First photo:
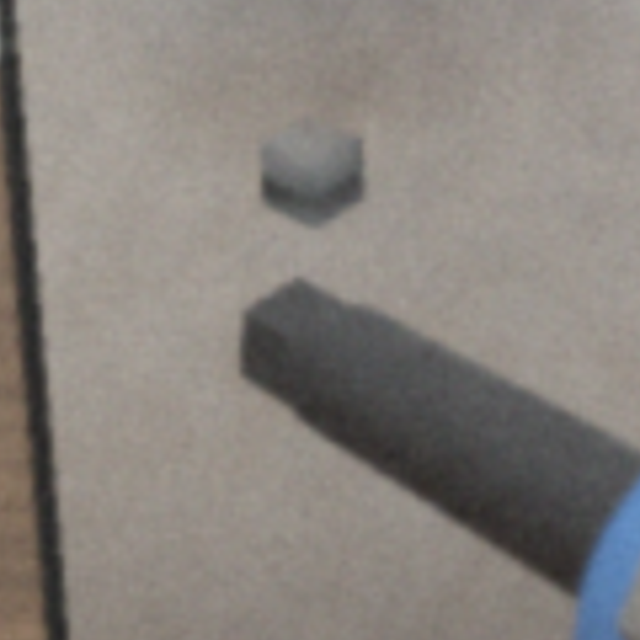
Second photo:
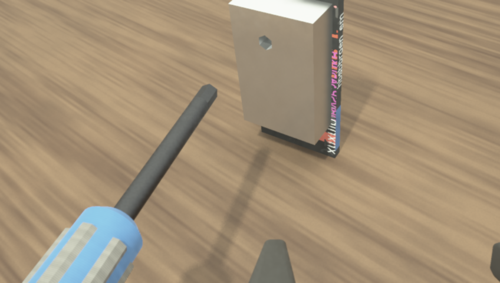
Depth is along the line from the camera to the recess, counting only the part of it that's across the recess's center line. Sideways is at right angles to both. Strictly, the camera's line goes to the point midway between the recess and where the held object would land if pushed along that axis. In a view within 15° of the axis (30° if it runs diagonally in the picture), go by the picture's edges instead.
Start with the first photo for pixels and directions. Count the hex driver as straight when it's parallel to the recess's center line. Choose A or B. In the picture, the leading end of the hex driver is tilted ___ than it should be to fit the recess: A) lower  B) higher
A
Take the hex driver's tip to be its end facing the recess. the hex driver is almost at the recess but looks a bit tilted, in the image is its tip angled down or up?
its tip is angled down.
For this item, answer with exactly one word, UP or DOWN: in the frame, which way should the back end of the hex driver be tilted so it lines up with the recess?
DOWN
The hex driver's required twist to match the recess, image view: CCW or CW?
CCW
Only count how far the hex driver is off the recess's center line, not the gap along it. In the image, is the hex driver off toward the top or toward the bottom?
Bottom
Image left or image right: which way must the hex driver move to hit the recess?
Image right
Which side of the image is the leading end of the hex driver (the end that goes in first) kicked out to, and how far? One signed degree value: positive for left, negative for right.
14.3°
